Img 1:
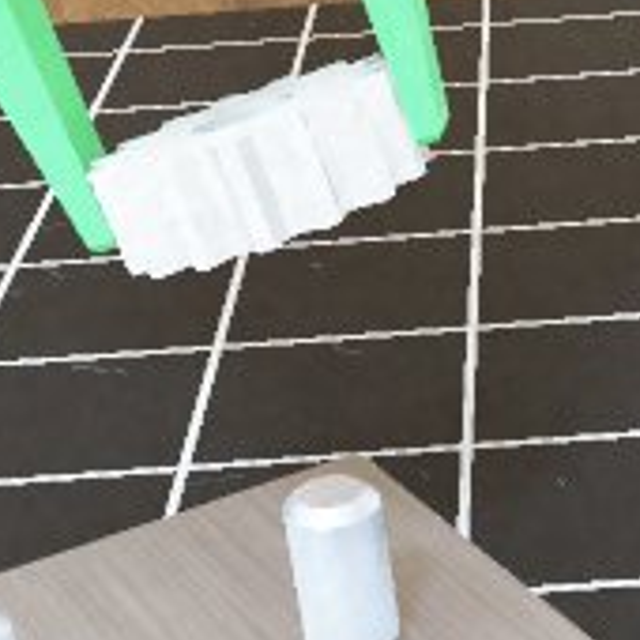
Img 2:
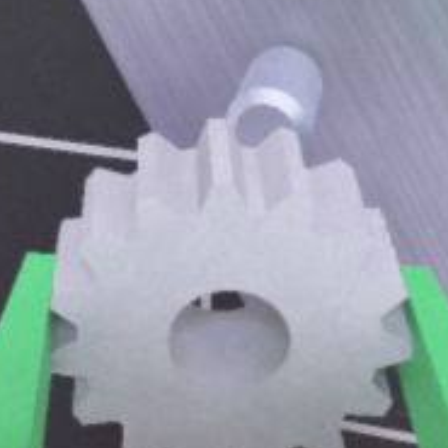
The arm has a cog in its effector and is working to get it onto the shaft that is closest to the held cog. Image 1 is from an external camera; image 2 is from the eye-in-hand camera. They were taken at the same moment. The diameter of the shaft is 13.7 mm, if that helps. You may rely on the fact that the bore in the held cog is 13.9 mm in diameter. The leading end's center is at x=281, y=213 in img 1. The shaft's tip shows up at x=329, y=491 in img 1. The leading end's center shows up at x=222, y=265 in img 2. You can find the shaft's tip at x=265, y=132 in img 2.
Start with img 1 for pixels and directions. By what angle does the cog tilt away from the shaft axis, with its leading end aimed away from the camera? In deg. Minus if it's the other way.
-10
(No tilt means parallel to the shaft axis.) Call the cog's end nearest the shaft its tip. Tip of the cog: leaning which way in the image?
Right
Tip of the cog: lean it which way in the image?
Left
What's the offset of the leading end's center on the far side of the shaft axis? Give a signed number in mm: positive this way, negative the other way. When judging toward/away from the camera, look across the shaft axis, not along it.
1
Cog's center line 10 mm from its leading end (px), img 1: x=251, y=139
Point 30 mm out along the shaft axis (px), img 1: x=297, y=292
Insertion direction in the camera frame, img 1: [0.06, 0.83, 0.55]
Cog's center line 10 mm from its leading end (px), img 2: x=227, y=320
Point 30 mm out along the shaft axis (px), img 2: x=232, y=218
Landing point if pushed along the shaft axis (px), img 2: x=268, y=138
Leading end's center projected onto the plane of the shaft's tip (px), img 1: x=325, y=488
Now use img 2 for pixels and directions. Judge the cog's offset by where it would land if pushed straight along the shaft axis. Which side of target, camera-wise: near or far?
Far.
